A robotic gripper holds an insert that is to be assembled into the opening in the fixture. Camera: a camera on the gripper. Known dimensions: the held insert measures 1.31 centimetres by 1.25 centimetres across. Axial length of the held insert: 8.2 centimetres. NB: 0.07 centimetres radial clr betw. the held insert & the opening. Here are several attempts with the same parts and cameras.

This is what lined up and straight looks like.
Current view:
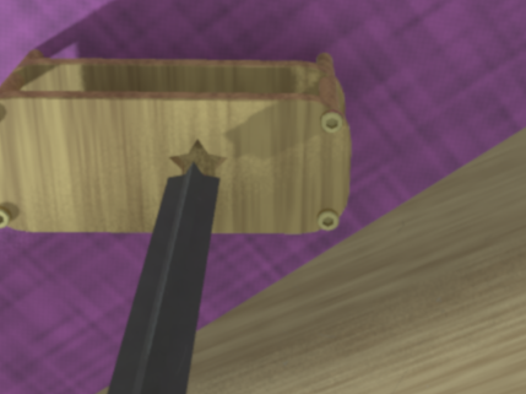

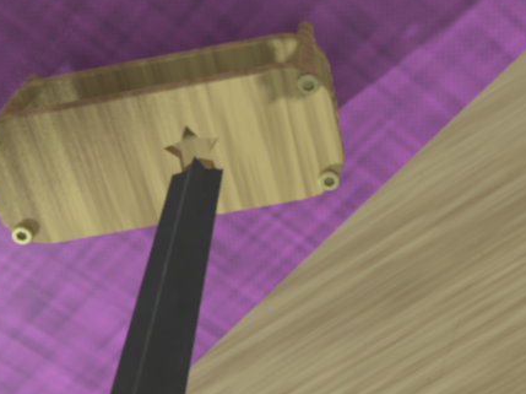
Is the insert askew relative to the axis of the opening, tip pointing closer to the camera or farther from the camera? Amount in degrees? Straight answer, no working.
1.2° closer
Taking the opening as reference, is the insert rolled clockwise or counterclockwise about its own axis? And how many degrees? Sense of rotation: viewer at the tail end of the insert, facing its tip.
3.6° clockwise
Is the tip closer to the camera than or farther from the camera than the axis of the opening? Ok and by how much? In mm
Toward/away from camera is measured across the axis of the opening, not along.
2 mm closer
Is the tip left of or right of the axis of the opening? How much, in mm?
3 mm right
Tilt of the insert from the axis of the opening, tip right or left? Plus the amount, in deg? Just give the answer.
0.3° right
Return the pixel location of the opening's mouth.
x=193, y=151
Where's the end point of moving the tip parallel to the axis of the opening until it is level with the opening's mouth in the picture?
x=206, y=145
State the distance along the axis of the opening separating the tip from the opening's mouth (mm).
15

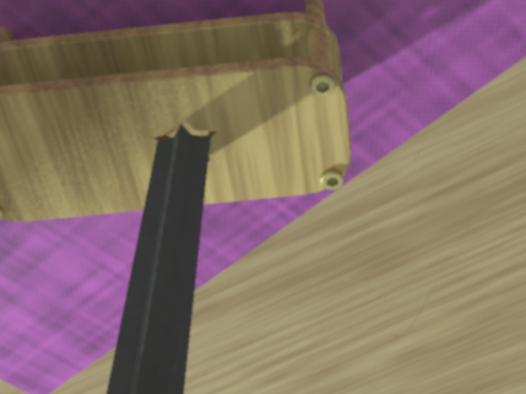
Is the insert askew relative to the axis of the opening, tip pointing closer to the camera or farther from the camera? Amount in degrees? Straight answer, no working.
0.1° farther
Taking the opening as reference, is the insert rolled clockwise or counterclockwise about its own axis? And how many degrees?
0.0°
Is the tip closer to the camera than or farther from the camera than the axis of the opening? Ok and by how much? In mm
0 mm
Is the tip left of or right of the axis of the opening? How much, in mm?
0 mm
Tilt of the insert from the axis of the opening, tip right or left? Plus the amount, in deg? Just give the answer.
0.2° left
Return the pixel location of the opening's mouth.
x=186, y=142
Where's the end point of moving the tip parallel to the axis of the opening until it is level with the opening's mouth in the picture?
x=186, y=142
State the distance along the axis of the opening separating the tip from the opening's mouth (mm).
1

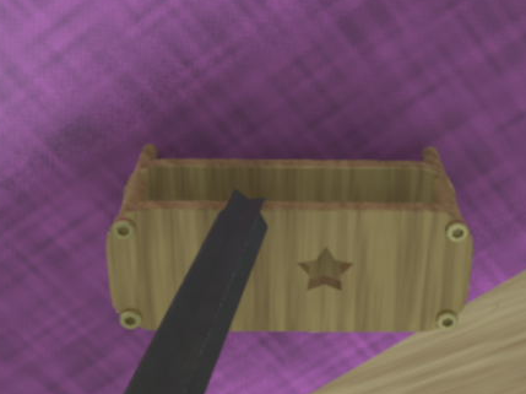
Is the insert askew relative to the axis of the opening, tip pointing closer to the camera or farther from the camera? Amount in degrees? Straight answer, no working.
6.5° farther
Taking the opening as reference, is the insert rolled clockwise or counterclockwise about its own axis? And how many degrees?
23.8° counterclockwise
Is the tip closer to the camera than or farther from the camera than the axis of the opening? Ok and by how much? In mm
23 mm closer
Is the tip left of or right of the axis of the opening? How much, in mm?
21 mm left
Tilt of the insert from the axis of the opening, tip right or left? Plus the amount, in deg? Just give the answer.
9.8° right
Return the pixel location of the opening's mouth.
x=325, y=271
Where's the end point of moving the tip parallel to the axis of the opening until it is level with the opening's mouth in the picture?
x=247, y=198
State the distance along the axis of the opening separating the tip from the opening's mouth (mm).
5

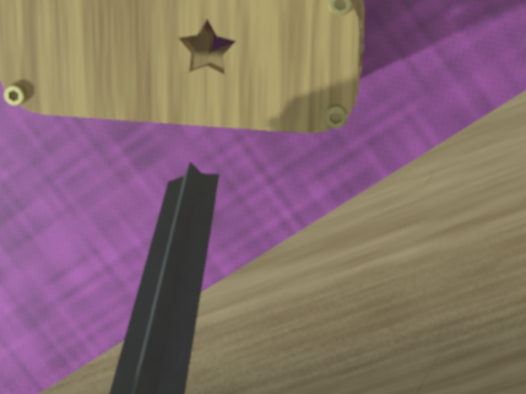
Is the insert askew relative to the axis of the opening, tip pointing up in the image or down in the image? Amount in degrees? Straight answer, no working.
9.6° up
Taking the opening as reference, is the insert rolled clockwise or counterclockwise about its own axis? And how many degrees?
9.8° counterclockwise
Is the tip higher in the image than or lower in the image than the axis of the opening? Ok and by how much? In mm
32 mm lower
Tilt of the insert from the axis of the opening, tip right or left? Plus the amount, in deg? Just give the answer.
8.0° left
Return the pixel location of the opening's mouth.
x=207, y=48
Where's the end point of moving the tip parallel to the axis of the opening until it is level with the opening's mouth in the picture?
x=208, y=163
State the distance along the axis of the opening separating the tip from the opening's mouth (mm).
13

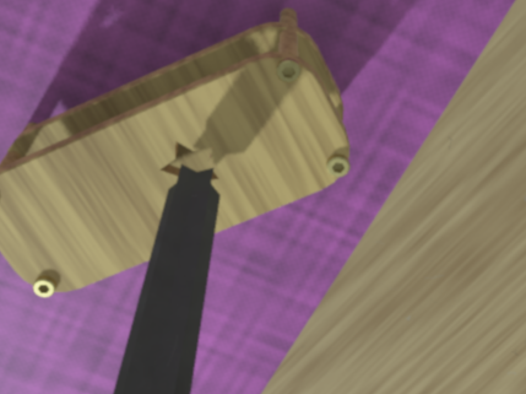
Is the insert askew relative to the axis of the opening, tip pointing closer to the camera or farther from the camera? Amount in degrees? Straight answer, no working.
0.0°
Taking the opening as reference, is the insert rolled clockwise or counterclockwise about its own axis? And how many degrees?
2.4° counterclockwise
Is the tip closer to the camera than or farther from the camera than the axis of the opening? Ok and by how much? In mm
1 mm farther
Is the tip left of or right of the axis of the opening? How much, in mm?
2 mm right
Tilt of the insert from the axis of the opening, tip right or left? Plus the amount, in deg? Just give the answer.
0.0°
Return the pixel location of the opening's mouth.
x=190, y=166
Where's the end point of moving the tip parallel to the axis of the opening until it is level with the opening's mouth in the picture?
x=198, y=171
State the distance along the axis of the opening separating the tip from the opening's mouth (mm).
5

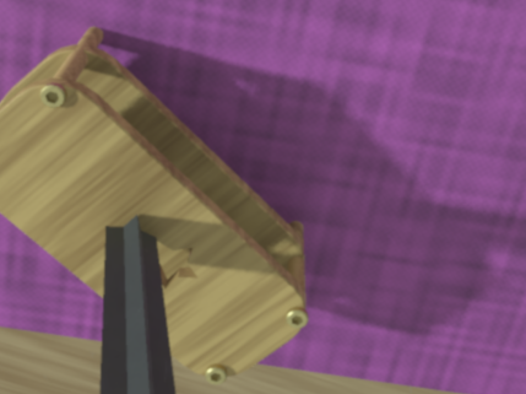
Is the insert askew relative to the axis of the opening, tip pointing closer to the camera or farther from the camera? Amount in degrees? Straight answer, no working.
15.7° farther
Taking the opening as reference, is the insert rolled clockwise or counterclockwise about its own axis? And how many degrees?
28.3° counterclockwise
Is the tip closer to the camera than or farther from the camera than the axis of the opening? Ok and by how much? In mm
6 mm closer
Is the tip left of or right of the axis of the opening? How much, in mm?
12 mm left
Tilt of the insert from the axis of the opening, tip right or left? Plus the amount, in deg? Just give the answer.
9.1° left
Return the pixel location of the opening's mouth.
x=170, y=264
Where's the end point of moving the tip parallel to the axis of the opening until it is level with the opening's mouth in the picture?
x=130, y=234
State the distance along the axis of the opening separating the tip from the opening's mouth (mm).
2

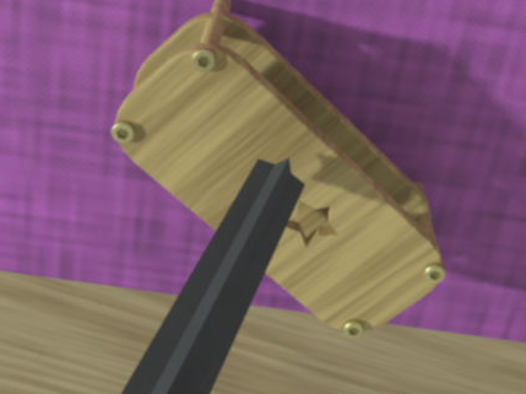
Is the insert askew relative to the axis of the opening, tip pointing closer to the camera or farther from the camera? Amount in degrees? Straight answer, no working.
2.3° closer
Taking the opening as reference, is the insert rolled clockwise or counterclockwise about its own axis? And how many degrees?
23.1° counterclockwise
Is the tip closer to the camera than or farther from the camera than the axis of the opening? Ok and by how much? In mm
21 mm closer
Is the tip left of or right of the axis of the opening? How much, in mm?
9 mm left
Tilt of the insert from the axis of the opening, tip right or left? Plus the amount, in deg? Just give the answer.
15.1° right
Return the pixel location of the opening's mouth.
x=311, y=222
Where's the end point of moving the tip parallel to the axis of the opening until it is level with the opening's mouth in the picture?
x=280, y=155
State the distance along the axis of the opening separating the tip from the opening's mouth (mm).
9
